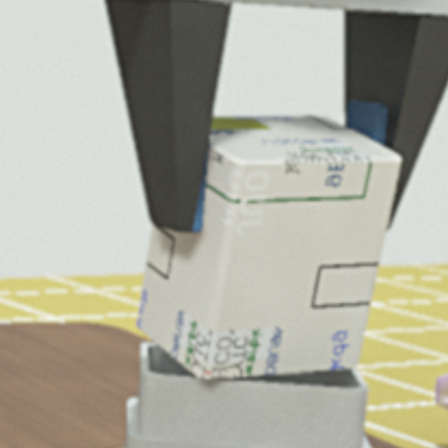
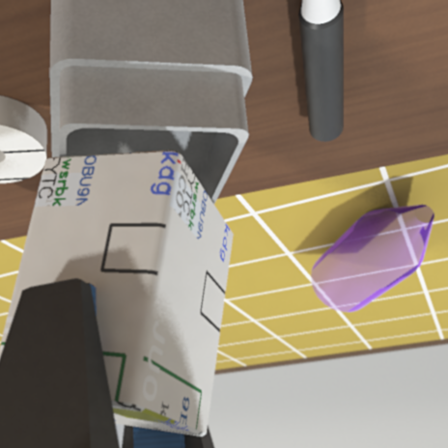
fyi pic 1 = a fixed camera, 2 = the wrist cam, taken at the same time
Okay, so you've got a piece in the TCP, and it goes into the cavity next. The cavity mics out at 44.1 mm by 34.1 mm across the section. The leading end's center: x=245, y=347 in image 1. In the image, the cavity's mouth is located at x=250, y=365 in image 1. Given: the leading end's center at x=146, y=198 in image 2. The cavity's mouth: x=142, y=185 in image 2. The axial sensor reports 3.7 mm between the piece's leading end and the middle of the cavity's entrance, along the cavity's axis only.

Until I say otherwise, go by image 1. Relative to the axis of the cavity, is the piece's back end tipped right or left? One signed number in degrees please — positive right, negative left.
+5.0
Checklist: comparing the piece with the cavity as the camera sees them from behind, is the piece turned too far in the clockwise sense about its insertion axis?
No
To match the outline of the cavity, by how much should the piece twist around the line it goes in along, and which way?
Clockwise, 29.6°.
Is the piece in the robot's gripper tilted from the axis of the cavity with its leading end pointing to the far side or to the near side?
Far side
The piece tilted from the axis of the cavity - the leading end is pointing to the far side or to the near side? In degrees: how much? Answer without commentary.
Far side, 11.1°
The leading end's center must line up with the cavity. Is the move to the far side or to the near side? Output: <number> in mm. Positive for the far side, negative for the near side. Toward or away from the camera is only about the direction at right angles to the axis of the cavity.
-0.5
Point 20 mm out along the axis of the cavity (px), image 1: x=258, y=273
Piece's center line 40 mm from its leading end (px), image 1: x=278, y=169
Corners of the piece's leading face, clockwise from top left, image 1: x=136, y=327, x=285, y=317, x=356, y=368, x=202, y=381
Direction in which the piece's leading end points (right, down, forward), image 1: [-0.12, 0.91, 0.39]
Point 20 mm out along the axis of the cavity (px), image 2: x=145, y=269
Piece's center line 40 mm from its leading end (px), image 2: x=112, y=378
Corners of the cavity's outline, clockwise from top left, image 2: x=66, y=127, x=243, y=132, x=197, y=228, x=65, y=226
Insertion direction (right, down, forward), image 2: [-0.03, -0.93, 0.36]
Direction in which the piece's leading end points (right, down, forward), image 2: [0.17, -0.94, 0.30]
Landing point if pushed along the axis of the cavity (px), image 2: x=145, y=183
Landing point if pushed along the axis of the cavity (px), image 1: x=244, y=364
